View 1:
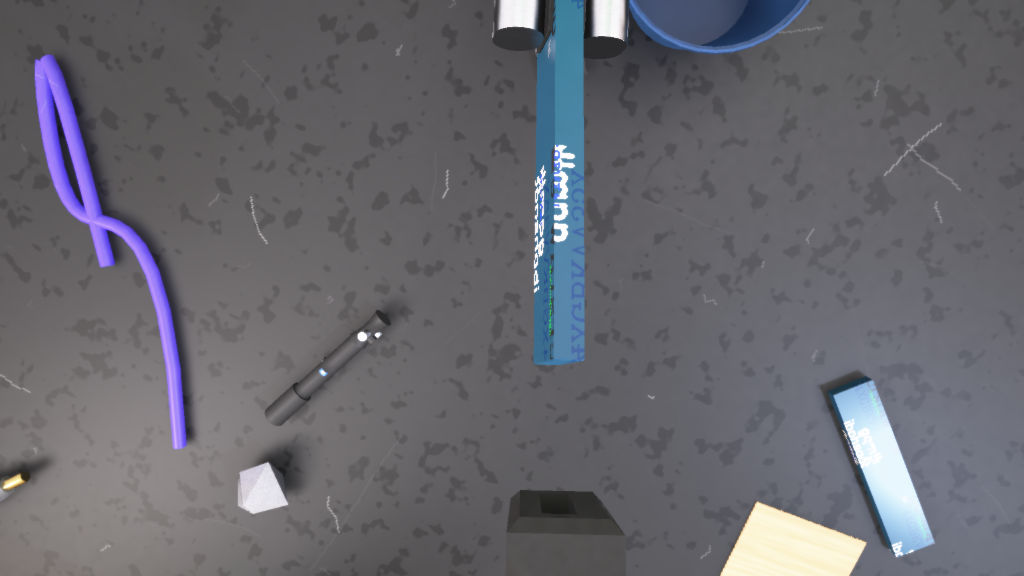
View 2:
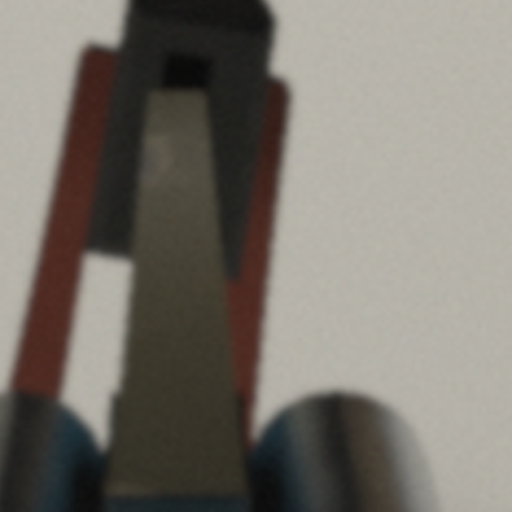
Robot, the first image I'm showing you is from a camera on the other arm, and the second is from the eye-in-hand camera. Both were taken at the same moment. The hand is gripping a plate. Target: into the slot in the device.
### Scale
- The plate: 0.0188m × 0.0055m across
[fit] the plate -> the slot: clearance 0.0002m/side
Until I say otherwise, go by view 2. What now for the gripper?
Roll the plate 10° clockwise, as seen from its back end. Then slide it straight in.
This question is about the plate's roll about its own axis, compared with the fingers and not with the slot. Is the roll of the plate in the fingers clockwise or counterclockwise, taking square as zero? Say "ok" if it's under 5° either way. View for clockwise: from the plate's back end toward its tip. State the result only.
ok
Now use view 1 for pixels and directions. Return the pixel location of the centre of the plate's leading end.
(557, 362)
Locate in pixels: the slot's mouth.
(556, 502)
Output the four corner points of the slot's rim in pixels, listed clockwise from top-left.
(539, 493), (568, 494), (577, 514), (542, 513)
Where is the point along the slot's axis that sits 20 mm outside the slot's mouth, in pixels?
(556, 391)
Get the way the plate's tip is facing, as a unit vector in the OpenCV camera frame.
[-0.02, 0.98, -0.17]
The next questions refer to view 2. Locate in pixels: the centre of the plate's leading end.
(176, 191)
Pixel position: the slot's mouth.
(176, 139)
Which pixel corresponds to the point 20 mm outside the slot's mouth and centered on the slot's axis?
(176, 179)
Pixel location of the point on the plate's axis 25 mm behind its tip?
(176, 265)
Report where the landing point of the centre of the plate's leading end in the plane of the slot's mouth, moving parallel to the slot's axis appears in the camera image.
(176, 139)
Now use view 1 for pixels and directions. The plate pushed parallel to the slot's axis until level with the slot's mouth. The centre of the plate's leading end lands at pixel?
(556, 502)
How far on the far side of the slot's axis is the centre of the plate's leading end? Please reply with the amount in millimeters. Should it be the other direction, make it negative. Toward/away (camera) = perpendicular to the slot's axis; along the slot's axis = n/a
0.0
